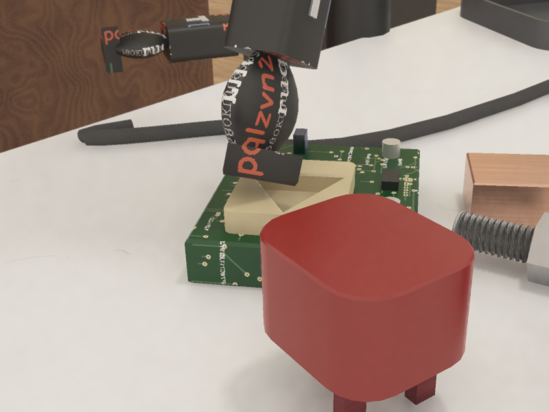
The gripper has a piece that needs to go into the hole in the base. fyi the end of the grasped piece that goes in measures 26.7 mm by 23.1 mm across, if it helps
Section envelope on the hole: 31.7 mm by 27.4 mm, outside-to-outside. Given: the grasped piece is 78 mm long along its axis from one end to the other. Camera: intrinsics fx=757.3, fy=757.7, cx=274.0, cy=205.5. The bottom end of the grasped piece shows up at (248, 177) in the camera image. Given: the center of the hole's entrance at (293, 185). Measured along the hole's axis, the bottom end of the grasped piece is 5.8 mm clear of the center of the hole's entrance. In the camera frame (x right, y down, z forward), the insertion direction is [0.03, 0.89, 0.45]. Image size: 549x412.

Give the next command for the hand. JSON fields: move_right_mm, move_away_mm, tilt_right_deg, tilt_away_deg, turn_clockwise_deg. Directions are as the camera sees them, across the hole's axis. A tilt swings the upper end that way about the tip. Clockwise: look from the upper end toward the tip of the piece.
{"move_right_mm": 13.9, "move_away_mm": 5.5, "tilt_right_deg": -13, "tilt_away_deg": -22, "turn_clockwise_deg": -20}

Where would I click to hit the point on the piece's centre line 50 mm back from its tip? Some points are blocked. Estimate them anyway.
(279, 15)

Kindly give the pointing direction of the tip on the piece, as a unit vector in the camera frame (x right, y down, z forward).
[-0.19, 0.98, 0.08]

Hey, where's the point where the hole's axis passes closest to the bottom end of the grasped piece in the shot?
(292, 168)

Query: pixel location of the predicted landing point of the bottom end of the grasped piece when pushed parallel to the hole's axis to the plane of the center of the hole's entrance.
(249, 194)

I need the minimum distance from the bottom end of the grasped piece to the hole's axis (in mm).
15.0 mm
